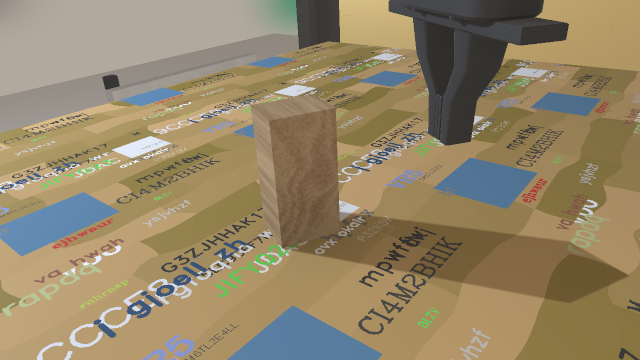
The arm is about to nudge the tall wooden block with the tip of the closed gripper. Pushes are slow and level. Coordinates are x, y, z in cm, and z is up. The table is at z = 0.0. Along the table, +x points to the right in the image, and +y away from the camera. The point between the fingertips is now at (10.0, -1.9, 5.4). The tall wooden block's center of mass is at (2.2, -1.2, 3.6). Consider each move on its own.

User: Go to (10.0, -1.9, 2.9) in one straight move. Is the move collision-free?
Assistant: Yes

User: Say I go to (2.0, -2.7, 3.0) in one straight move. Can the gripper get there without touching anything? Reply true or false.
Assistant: false

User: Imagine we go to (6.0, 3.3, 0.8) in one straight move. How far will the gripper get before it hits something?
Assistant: All the way

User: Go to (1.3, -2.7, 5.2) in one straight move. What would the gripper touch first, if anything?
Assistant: The tall wooden block
